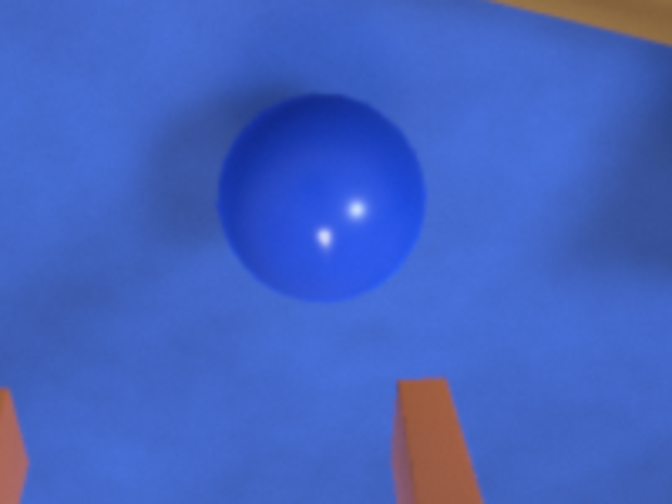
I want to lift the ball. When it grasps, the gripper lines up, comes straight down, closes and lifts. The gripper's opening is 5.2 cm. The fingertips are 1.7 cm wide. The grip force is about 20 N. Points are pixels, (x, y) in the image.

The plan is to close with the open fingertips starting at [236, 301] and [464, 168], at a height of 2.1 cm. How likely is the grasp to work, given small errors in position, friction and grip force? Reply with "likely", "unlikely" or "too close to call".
likely
